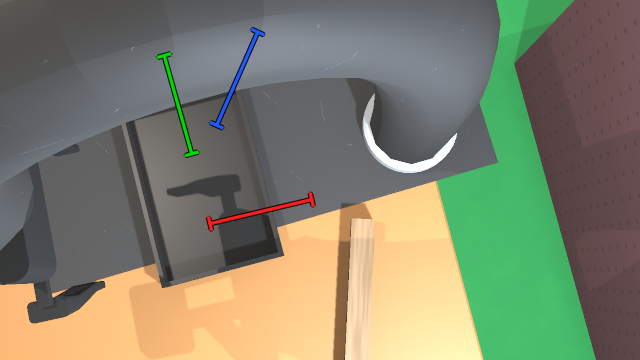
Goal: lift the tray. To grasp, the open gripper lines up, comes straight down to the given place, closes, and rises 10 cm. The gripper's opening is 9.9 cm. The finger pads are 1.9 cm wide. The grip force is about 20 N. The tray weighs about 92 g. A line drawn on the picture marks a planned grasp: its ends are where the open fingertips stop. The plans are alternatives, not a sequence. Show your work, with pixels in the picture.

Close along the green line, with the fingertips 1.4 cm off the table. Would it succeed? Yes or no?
Open fingertips: (164, 55) and (191, 153)
Way in: clear.
The fingers overlap it by 0.8 cm from their tips.
Width at the pads: 0.3 cm
Once gripped, the pads press on it head-on.
Weight: about 92 g
Center of mass: (202, 185), 8.3 cm horizontally from the middle of where it's gripped
The pads can hold that.
Answer: Yes

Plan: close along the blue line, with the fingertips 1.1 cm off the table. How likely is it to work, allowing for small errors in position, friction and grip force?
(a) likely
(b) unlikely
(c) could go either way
Open fingertips: (216, 125) and (257, 32)
Way in: clear.
The fingers overlap it by 1.2 cm from their tips.
Width at the pads: 1.3 cm
Once gripped, the pads press on it about 20° from head-on.
Weight: about 92 g
Center of mass: (202, 185), 9.6 cm horizontally from the middle of where it's gripped
The pads can hold that.
Answer: a
